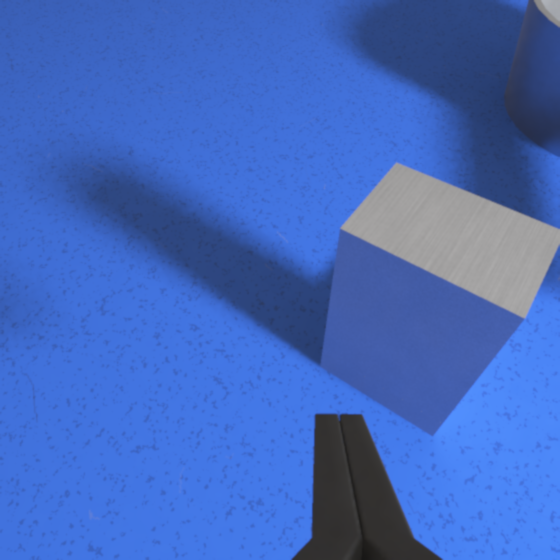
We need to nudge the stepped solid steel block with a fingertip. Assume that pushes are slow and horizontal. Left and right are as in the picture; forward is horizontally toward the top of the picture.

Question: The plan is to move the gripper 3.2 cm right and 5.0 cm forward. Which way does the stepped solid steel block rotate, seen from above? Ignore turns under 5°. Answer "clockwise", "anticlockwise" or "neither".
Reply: neither
